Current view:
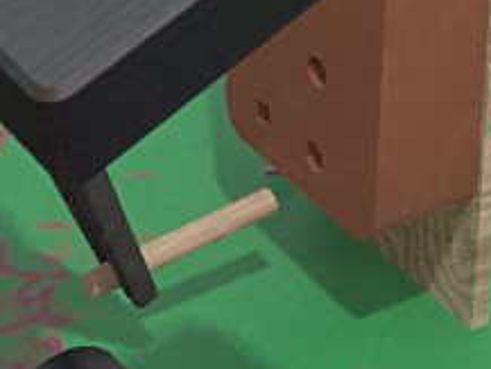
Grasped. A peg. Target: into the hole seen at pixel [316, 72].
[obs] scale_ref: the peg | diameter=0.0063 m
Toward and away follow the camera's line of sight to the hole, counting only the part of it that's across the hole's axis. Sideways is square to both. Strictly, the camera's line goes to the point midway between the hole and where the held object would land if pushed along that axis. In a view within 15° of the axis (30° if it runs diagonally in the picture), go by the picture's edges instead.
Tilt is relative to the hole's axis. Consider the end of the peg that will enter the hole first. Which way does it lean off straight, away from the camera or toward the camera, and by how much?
Toward the camera, 3°

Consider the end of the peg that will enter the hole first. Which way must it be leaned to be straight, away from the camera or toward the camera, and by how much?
Away from the camera, 3°

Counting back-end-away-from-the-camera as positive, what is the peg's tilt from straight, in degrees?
3 degrees

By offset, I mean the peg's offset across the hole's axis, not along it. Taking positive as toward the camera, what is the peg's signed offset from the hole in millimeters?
-32 mm

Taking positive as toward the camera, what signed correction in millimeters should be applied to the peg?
+32 mm

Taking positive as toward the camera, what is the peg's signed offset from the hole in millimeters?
-32 mm

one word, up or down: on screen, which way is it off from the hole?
down

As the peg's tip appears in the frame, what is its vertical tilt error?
Tip tilted up

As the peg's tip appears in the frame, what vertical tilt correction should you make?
Tip tilted down

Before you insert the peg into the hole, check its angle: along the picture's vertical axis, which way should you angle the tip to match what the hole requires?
Down
